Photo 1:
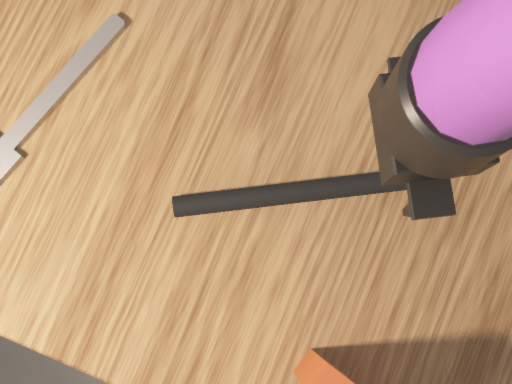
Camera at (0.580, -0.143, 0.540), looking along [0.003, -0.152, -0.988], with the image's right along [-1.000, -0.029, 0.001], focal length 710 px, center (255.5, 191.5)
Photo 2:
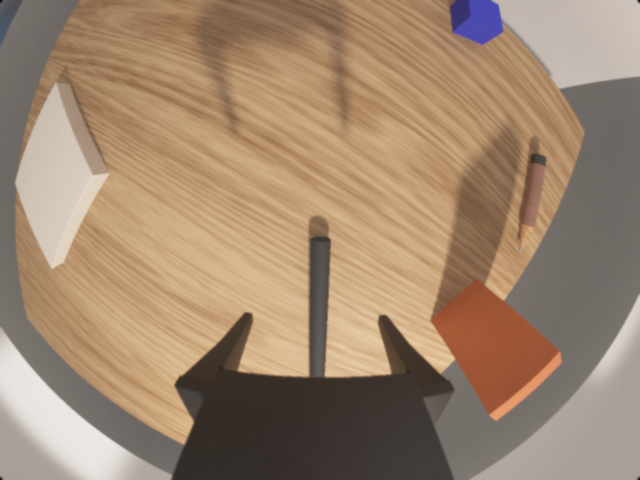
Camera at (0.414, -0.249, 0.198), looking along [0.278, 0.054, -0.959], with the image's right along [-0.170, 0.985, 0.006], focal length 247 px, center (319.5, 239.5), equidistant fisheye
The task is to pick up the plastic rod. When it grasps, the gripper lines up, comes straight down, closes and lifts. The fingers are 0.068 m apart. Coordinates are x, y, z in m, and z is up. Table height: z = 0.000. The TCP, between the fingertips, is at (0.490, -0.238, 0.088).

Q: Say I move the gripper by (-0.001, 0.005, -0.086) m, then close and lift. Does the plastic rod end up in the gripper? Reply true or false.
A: true

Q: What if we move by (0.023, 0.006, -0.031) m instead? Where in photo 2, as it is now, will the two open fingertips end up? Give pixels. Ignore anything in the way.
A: (270, 319) and (368, 321)

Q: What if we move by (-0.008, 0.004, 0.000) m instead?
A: (261, 305) and (389, 307)

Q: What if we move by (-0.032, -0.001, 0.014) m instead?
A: (247, 275) and (401, 277)

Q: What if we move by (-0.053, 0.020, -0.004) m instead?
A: (304, 226) and (438, 229)

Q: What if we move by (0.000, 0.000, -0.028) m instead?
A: (263, 292) and (368, 294)

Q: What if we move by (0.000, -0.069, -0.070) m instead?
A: (194, 252) and (272, 255)

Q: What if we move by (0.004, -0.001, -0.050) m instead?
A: (266, 282) and (360, 284)

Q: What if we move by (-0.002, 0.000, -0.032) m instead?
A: (264, 287) and (368, 289)
